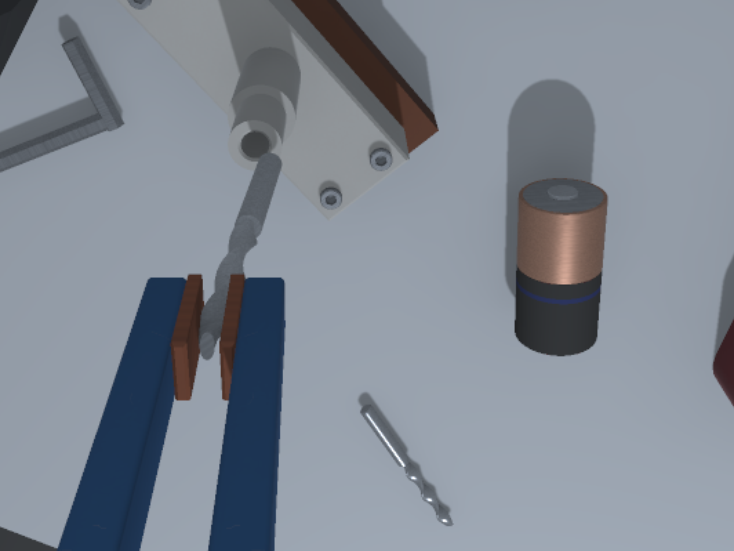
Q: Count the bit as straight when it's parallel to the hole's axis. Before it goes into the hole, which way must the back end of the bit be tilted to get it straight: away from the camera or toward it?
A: The back end must be tilted 1.9° toward the camera.
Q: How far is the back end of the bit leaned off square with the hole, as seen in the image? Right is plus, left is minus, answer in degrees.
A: -3.6°
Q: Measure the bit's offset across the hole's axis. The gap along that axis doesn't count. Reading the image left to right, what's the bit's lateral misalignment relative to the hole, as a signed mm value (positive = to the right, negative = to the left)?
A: +3.8 mm
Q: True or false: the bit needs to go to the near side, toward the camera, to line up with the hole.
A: True
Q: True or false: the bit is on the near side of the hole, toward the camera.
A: False
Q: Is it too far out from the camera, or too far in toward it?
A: Too far out from the camera, 1.9 mm.
